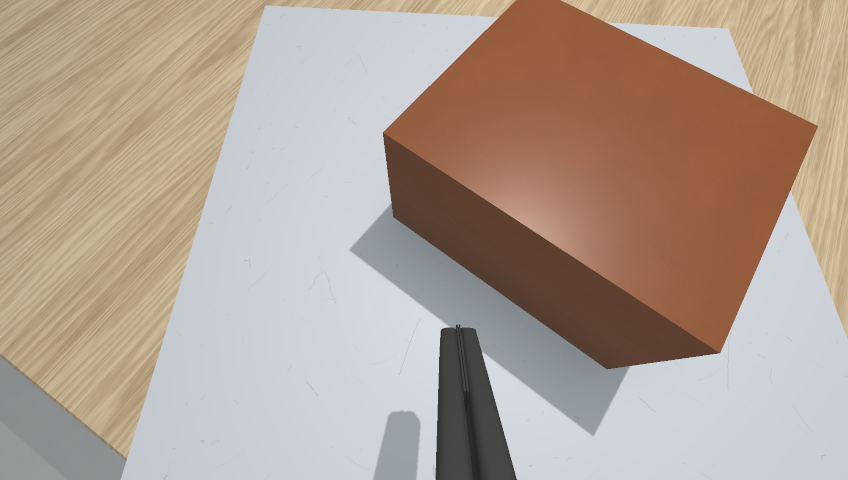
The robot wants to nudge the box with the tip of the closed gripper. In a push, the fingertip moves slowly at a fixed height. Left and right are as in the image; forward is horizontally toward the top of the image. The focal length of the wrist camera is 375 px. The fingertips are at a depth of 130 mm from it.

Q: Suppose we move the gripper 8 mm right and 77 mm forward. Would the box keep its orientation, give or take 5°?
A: No.

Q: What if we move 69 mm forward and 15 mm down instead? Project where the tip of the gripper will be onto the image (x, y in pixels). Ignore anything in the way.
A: (448, 189)

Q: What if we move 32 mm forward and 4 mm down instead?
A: (453, 256)

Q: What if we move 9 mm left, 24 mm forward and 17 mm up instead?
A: (431, 256)

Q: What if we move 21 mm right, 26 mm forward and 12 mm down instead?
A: (503, 278)

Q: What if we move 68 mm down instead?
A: (443, 357)

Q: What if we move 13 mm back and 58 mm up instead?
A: (489, 366)

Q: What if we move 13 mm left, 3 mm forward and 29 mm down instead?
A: (418, 341)

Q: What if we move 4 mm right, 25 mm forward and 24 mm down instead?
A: (458, 287)
